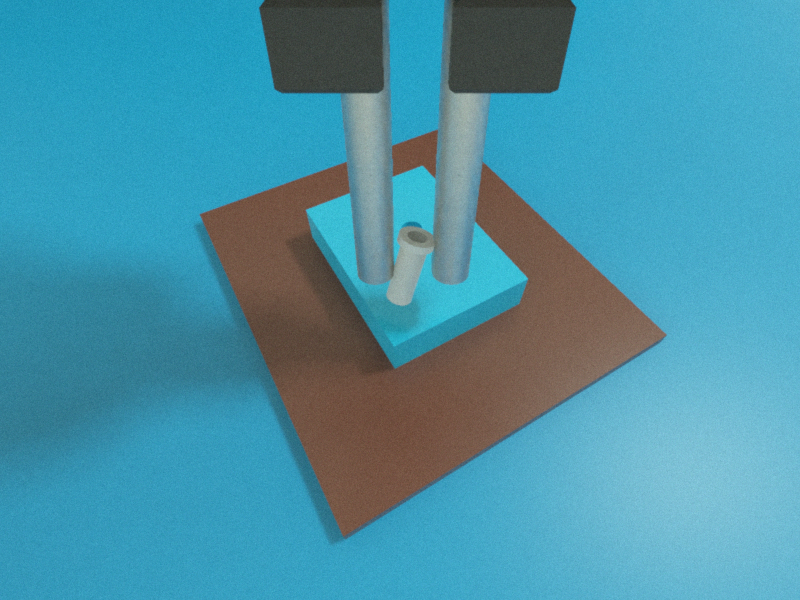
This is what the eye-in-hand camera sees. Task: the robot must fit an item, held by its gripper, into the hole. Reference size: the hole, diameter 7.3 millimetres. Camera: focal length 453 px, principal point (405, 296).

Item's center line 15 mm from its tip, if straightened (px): (398, 261)
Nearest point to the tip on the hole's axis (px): (412, 206)
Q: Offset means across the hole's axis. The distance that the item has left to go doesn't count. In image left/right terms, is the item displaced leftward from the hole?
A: Yes
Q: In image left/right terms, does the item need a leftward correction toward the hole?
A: No
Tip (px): (399, 296)
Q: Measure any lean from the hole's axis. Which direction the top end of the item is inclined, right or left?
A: It is inclined to the right.
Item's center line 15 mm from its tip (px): (412, 252)
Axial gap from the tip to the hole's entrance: 10.4 mm
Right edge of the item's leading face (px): (411, 299)
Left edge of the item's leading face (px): (386, 294)
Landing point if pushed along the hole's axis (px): (399, 317)
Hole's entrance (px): (411, 229)
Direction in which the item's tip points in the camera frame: [-0.24, 0.76, 0.60]
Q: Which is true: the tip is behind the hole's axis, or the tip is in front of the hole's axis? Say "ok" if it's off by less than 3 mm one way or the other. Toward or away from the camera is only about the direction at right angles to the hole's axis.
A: In front
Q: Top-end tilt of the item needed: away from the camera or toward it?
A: The top end needs tilting 16° toward the camera.
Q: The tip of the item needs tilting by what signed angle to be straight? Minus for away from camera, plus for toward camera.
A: -16°
